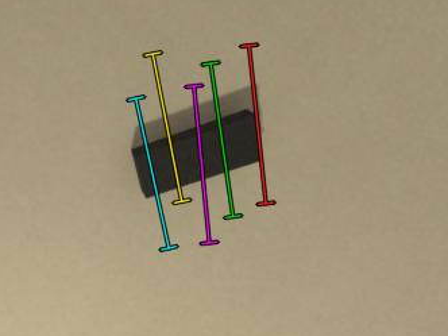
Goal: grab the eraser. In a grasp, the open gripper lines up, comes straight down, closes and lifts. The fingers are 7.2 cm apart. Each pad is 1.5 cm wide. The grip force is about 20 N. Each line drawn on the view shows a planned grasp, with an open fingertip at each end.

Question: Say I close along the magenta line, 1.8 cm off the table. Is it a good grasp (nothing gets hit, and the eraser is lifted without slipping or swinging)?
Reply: No.
